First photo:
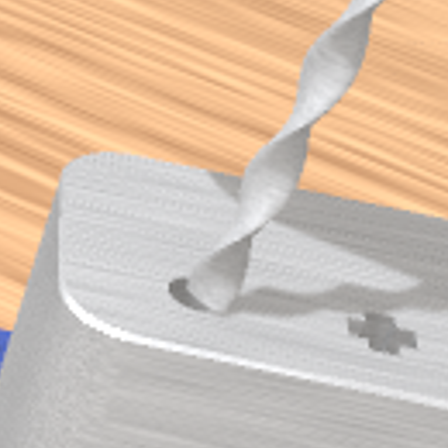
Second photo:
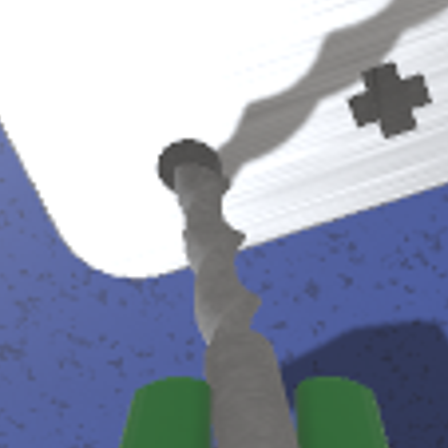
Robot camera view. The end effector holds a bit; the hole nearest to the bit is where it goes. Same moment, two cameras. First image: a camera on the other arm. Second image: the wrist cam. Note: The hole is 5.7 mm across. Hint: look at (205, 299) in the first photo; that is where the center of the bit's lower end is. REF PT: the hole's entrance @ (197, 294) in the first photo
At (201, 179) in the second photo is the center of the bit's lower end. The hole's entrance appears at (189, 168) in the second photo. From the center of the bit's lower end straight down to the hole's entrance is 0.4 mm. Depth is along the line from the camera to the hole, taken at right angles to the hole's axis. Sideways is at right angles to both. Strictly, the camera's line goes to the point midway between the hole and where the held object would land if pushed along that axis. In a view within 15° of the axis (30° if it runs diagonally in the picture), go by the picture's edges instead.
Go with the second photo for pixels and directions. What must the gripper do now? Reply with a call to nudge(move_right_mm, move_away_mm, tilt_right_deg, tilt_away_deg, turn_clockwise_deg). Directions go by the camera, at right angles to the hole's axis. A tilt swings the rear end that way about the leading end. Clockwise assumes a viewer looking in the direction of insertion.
nudge(-1.1, -0.8, -5, 10, 0)
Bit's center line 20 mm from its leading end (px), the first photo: (298, 126)
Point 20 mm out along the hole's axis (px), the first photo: (259, 125)
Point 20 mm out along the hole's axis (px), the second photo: (181, 298)
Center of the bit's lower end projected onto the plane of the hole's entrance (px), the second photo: (202, 177)
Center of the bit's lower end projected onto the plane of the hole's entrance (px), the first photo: (204, 302)
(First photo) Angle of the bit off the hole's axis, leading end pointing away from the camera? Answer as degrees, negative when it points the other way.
-9
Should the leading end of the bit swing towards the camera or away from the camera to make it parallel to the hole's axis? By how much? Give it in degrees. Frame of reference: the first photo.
9° away
